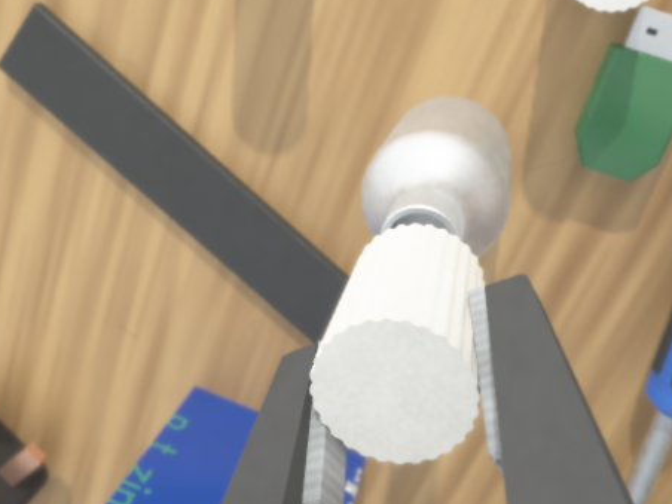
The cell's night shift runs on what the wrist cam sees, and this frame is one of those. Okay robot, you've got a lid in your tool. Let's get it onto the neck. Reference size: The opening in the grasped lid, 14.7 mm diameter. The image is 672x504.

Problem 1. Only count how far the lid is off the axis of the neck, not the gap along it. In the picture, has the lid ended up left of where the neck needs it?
No
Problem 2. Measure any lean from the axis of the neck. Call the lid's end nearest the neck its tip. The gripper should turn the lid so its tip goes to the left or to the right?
So the tip goes to the right.
